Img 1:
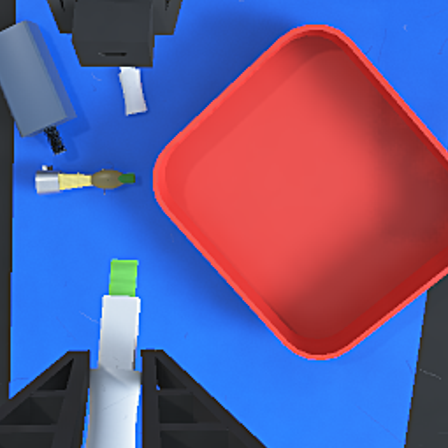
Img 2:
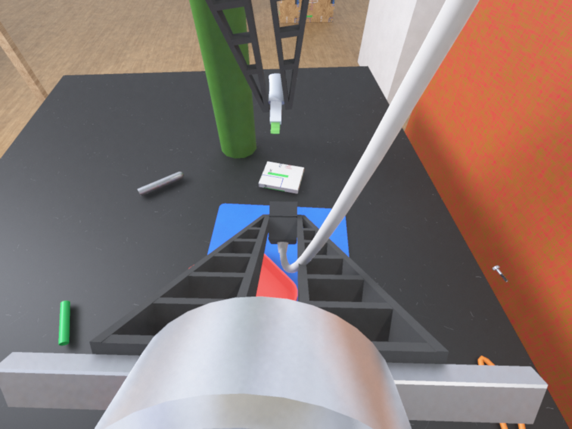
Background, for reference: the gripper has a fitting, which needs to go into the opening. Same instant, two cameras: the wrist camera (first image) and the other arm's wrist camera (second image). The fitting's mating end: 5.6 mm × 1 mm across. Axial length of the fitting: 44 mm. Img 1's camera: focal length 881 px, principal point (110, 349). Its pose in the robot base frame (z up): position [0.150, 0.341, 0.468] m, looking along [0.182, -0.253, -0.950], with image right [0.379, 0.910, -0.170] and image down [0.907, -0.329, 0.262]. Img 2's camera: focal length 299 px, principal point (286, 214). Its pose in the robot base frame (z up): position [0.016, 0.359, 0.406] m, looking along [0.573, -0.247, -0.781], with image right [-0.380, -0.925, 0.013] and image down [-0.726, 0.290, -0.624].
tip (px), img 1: (124, 260)
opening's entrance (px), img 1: (112, 54)
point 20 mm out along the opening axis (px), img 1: (105, 141)
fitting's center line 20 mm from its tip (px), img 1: (117, 354)
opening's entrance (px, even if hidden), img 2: (283, 204)
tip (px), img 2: (275, 133)
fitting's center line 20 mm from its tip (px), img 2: (276, 107)
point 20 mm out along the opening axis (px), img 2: (284, 174)
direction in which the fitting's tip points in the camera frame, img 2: [-0.02, 0.96, -0.26]
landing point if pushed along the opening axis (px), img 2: (272, 202)
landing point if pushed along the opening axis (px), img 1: (141, 48)
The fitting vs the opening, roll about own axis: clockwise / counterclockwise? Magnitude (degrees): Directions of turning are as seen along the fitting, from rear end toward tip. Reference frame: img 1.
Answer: Can't tell exactly from this view: probably between 26° clockwise and 5° counterclockwise. I'd look again from closer, or from another side.
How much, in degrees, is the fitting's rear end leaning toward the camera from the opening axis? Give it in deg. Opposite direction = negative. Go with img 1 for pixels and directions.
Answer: 0
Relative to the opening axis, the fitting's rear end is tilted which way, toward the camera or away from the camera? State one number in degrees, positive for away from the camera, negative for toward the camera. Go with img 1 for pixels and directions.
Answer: 0
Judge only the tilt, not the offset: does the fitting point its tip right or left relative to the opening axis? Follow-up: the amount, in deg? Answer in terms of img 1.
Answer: 0°
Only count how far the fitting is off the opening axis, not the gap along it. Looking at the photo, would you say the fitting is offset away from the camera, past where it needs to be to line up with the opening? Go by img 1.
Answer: No
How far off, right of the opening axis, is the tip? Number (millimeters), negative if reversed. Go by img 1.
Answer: +6.2
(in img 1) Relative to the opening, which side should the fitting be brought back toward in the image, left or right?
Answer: Left
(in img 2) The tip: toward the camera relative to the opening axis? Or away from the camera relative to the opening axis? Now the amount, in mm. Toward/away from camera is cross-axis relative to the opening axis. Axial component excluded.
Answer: 2.8 mm toward
